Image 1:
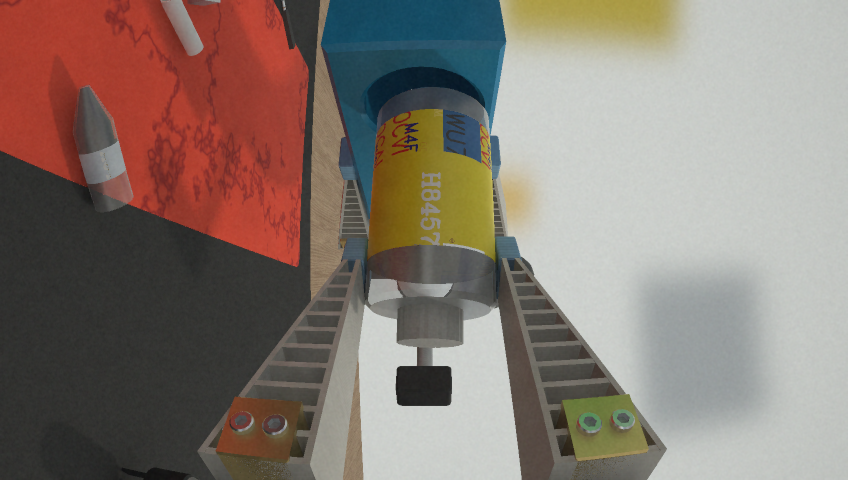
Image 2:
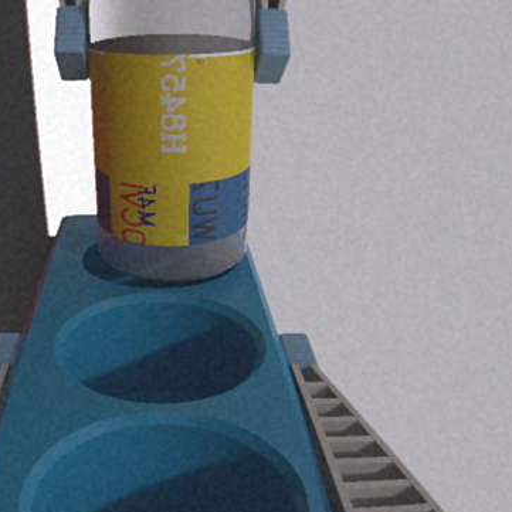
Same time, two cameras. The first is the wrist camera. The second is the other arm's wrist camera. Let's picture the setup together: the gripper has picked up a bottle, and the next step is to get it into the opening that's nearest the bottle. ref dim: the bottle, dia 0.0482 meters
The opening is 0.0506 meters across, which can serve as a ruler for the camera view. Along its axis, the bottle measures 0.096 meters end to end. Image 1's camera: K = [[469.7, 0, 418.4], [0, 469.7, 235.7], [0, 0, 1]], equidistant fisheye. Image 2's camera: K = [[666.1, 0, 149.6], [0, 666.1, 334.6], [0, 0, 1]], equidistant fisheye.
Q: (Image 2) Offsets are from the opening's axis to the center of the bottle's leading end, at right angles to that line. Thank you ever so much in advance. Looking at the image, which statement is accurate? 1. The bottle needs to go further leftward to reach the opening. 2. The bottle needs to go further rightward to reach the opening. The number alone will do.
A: 1
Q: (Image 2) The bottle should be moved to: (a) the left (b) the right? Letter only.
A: a
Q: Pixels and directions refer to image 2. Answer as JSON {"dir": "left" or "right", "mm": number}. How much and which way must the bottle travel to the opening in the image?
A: {"dir": "left", "mm": 4.8}
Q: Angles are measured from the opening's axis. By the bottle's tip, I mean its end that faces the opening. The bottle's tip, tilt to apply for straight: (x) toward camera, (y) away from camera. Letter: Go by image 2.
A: x
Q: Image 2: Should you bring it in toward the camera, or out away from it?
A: Out away from it
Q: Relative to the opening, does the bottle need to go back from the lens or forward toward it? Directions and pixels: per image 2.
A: Back from the lens, 3.3 mm.
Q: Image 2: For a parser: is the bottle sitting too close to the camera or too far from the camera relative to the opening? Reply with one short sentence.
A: It is too close to the camera.
